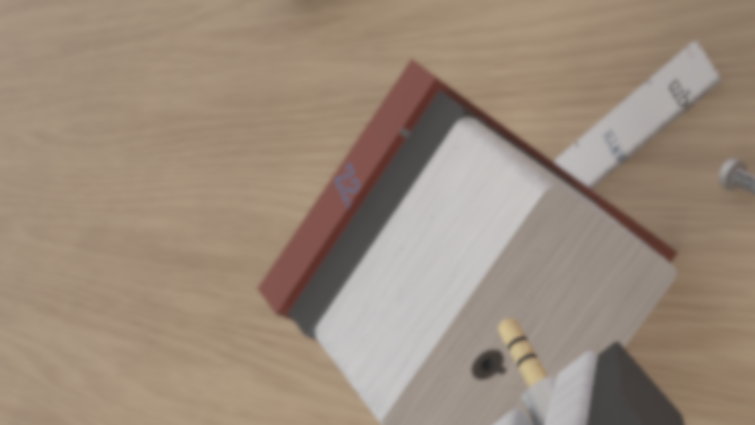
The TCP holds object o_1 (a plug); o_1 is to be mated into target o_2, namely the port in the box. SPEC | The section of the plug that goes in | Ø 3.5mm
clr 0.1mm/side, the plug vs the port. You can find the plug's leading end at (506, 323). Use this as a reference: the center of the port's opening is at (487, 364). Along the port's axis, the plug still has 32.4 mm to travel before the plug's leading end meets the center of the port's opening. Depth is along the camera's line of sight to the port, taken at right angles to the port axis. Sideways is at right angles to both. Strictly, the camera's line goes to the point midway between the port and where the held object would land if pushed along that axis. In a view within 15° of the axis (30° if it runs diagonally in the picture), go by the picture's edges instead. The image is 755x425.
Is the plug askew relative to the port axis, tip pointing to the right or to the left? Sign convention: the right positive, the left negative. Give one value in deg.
13

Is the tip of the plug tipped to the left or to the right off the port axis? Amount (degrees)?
13° right

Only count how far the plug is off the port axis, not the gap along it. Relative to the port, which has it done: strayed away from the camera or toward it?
toward

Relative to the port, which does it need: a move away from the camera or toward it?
away

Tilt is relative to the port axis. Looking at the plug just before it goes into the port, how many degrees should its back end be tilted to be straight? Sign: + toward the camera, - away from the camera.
+13°

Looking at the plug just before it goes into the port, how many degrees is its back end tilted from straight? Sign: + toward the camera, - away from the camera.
-13°
